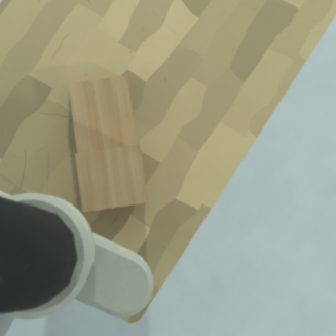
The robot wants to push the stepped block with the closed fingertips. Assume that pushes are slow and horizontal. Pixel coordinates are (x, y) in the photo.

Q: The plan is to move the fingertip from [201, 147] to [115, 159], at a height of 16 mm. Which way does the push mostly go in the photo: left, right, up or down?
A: left

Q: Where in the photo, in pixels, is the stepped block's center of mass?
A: [108, 160]

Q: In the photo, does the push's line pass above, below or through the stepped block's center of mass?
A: Through it

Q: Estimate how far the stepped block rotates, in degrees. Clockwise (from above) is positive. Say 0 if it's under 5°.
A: 0
